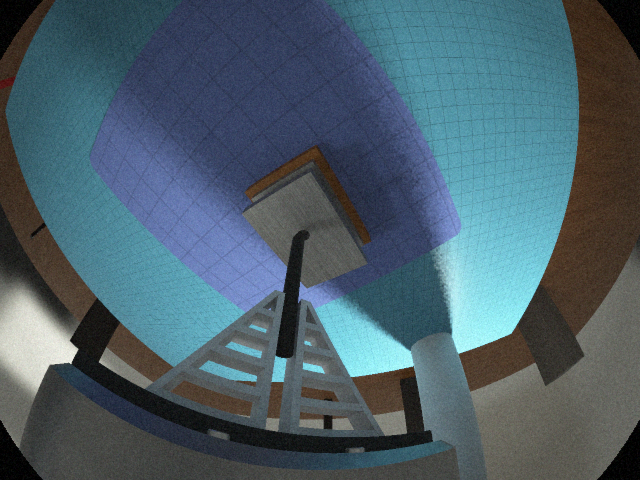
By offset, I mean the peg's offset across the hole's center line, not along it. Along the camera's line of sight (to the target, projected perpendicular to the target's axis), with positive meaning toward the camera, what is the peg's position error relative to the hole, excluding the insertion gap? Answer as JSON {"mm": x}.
{"mm": 3.0}

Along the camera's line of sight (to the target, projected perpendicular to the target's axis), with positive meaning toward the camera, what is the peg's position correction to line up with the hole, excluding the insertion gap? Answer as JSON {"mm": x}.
{"mm": -3.0}

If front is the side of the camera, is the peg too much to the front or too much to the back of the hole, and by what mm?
Too much to the front, 3.0 mm.

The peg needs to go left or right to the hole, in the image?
Right
